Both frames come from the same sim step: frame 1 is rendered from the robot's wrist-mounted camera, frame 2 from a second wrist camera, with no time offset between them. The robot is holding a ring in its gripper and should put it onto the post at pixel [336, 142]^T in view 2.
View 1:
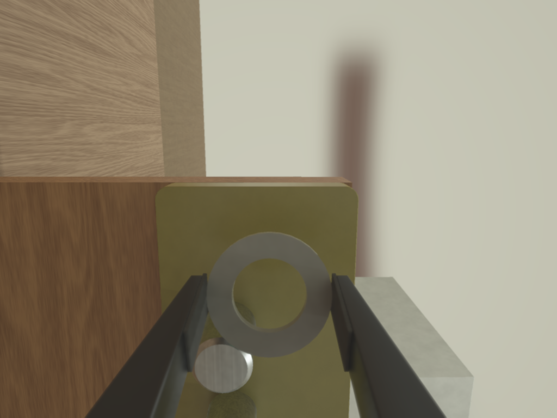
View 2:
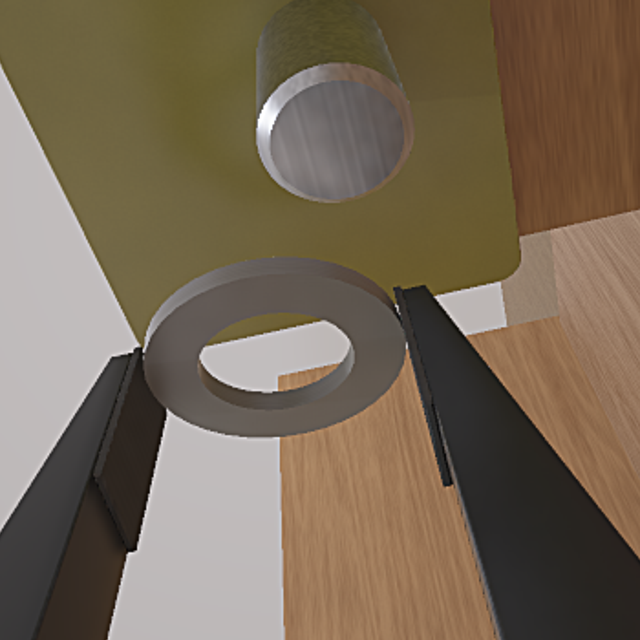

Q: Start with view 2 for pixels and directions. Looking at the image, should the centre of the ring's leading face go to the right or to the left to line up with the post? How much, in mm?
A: right, 13.5 mm
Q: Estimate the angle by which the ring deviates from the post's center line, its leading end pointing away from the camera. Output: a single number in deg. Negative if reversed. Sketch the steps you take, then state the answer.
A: Leading end at (275, 346)
10 mm back along its center line: (279, 393)
If it were straight, that would be at (276, 388)
The difference has a component of 6.2 px further from the camera
At about 4.21 px/mm, that's 6.2 / 4.21 = 1.5 mm
Its rear end leans asin(1.5 / 10) = 9° that way, so its leading end points nearer to the camera
Final answer: -9
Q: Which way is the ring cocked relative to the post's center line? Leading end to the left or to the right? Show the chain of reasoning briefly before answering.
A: Leading end at (275, 346)
10 mm back along its center line: (279, 393)
If it were straight, that would be at (276, 388)
The difference has a component of 2.2 px to the right
At about 5.92 px/mm, that's 2.2 / 5.92 = 0.4 mm
Its rear end leans asin(0.4 / 10) = 2° that way, so its leading end points to the left
Final answer: left
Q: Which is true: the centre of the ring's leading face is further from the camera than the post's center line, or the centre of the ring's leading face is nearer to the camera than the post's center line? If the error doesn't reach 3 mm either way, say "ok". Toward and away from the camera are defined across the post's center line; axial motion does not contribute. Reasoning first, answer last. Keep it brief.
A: View 2: leading end at (275, 346), post at (336, 142)
View 1: leading end at (269, 292), post at (221, 368)
Let g be the gap along the axis, d the offset away from view 2's camera, and s the offset to the right in view 2
s ≈ -13.5 mm
In view 2 it looks 33.8 mm out along the axis: 0.49 g + 0.87 d + 0.1 s = 33.8
In view 1 it looks -28.6 mm out along the axis: 0.57 g - 0.82 d + 0.04 s = -28.6
Solving: g = 4.9 mm, d = 37.6 mm
Final answer: further
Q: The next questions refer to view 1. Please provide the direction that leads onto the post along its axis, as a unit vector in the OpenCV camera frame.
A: [-0.02, -0.19, 0.98]
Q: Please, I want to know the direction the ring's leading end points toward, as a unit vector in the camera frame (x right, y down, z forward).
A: [-0.01, -0.04, 1.00]
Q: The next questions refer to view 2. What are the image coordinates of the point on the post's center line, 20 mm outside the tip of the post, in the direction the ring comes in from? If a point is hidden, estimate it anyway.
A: (350, 212)
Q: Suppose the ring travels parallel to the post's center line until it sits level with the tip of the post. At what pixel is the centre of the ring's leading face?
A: (274, 327)
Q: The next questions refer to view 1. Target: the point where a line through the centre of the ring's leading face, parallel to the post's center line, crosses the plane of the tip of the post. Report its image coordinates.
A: (269, 287)
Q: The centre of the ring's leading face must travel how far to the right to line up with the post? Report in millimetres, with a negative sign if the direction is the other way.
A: -14.8
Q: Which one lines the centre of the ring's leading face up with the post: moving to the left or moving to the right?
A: left
